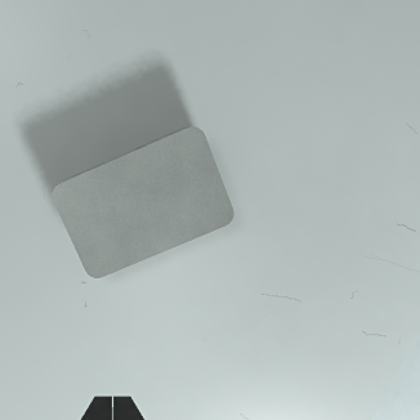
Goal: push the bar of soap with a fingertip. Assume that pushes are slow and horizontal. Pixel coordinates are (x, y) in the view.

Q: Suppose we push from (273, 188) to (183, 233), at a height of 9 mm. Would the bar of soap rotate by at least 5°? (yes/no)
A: yes
